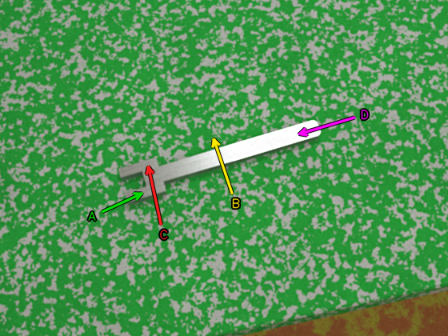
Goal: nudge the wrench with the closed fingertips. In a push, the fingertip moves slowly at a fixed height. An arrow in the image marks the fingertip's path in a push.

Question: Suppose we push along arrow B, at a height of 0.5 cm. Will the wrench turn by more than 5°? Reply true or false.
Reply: true
